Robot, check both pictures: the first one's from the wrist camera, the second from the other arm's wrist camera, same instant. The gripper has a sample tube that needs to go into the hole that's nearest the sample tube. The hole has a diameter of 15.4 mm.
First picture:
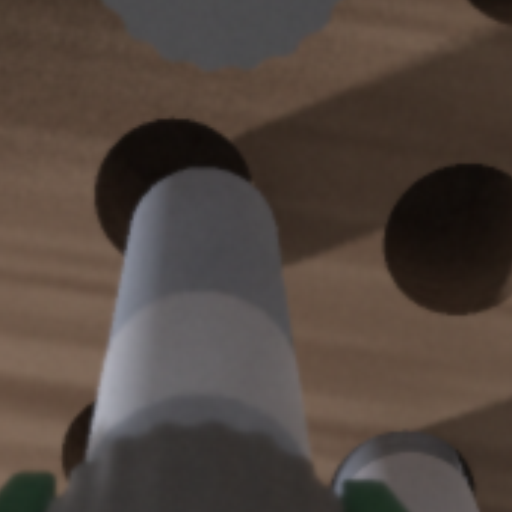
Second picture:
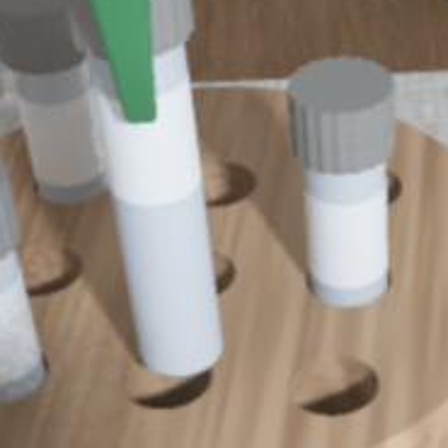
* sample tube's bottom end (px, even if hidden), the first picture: (203, 236)
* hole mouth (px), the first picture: (174, 197)
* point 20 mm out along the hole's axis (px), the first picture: (167, 265)
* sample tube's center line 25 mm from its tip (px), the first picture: (201, 334)
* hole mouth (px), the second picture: (167, 378)
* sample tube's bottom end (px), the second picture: (182, 352)
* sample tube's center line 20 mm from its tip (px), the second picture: (166, 255)
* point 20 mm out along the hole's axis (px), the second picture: (151, 283)
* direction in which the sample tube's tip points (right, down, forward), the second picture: [0.03, 0.65, 0.76]
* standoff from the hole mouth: 3.1 mm
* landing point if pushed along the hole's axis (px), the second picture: (184, 366)
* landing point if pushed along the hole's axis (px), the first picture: (203, 226)

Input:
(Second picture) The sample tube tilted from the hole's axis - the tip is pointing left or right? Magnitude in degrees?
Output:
0.0°

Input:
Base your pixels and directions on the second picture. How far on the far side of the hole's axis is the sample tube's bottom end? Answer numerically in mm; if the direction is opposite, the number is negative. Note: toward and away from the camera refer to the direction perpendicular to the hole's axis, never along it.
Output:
2.5
